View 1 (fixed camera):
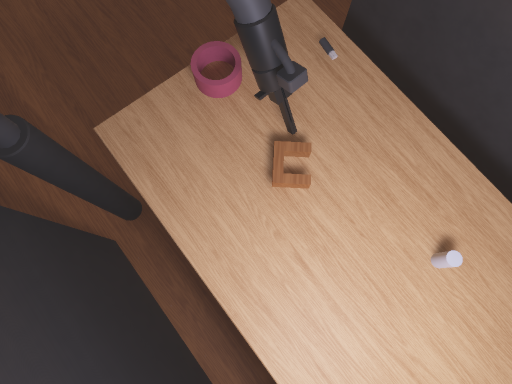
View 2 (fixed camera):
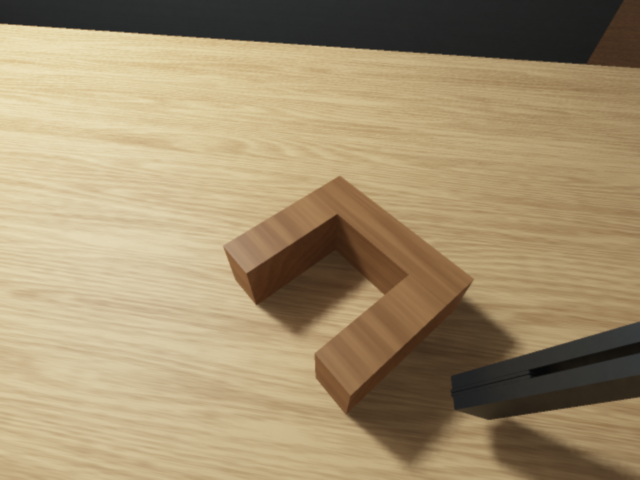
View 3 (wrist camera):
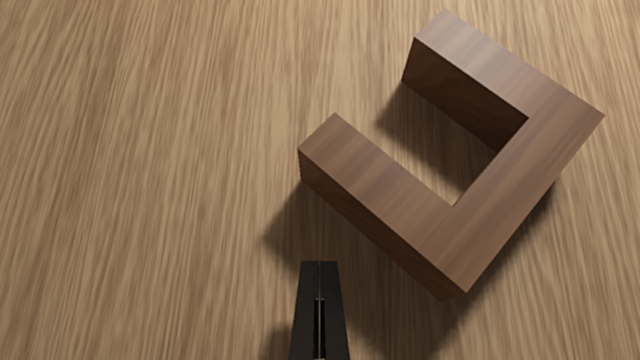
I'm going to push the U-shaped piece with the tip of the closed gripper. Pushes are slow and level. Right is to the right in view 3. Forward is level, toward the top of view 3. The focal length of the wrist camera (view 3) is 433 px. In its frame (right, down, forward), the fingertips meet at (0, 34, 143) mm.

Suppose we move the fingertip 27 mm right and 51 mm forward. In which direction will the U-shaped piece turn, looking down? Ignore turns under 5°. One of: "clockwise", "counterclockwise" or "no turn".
clockwise
